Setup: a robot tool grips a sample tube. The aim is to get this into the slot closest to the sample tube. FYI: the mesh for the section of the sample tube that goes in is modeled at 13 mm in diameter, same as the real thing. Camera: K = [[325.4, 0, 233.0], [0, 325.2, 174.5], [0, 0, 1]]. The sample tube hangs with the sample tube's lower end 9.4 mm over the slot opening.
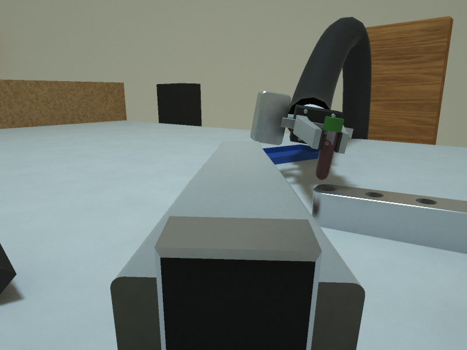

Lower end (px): (320, 179)
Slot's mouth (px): (328, 188)
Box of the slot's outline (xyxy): [320, 186, 336, 191]
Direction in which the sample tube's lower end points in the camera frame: [-0.15, 0.95, 0.26]
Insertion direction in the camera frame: [0.01, 0.97, 0.24]
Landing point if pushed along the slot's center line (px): (320, 189)

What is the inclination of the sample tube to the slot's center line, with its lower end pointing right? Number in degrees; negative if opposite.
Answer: -9

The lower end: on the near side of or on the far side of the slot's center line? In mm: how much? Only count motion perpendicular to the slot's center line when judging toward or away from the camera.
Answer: Unclear from this view: somewhere between 15 mm to the near side and 0 mm. A closer look or another angle would help.
